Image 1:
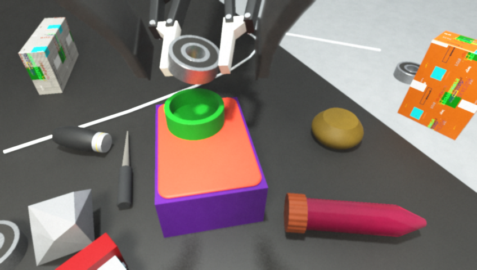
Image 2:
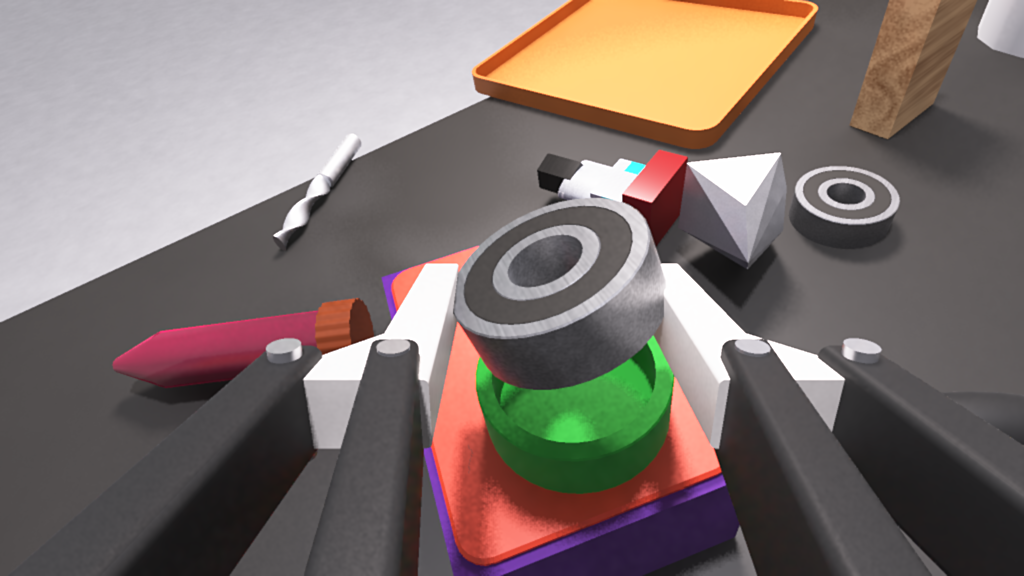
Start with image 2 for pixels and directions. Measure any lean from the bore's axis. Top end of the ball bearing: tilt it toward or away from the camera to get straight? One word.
toward
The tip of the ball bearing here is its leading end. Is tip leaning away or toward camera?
toward
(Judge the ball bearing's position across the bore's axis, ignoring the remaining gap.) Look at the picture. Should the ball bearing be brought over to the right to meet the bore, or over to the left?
left
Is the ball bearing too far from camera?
No
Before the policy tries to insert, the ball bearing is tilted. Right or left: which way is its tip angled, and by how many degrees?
Right, 15 degrees
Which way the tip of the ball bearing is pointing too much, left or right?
It points too much to the right.
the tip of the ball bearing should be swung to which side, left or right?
left
